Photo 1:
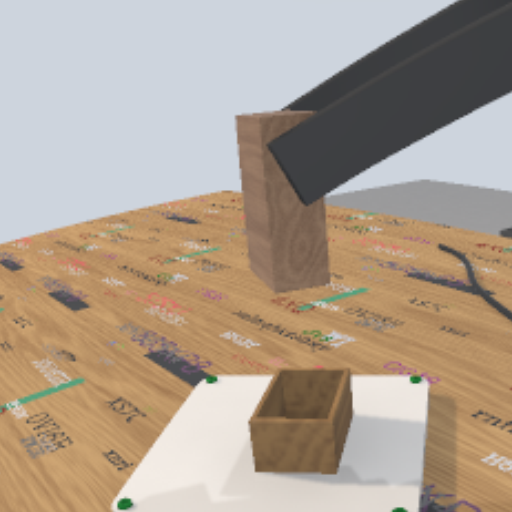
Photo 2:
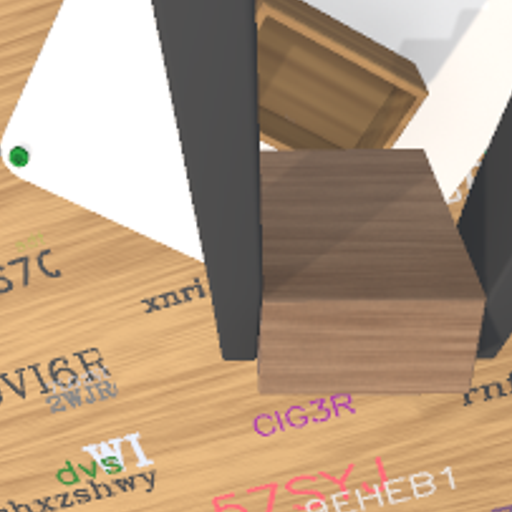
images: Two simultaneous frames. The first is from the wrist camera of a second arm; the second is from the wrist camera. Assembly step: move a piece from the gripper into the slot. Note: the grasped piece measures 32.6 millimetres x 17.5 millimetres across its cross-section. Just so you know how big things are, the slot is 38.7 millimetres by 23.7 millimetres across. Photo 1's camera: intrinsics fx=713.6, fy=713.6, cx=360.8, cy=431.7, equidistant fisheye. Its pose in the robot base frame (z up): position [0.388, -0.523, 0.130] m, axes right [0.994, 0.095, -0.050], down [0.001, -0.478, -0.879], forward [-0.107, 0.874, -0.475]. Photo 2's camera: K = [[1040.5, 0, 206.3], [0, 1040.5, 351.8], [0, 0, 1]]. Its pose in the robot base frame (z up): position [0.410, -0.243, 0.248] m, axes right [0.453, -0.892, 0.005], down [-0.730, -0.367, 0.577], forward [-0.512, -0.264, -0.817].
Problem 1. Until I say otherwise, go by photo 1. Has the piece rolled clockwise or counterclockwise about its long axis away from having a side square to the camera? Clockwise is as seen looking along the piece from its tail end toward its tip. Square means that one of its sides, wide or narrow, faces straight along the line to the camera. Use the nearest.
counterclockwise

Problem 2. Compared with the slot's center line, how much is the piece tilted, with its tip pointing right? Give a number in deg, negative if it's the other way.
0

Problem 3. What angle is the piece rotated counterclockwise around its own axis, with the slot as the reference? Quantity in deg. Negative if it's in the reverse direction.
+28

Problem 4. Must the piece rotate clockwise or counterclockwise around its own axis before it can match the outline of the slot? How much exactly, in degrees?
clockwise, 28°
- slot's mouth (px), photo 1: (302, 392)
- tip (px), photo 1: (288, 276)
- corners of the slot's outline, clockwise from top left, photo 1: (281, 369), (344, 369), (327, 418), (255, 418)
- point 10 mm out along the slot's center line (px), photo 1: (300, 365)
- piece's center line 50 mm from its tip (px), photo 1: (275, 121)
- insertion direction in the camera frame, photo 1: [0.05, 0.88, 0.47]
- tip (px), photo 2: (333, 191)
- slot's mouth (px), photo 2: (315, 102)
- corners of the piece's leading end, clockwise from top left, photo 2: (248, 149), (423, 148), (413, 231), (247, 232)
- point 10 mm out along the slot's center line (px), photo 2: (319, 120)
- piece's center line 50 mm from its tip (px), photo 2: (367, 339)
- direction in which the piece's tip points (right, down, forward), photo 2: [0.00, -0.58, 0.82]
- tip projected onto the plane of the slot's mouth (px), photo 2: (313, 108)
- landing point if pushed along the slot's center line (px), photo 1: (298, 392)
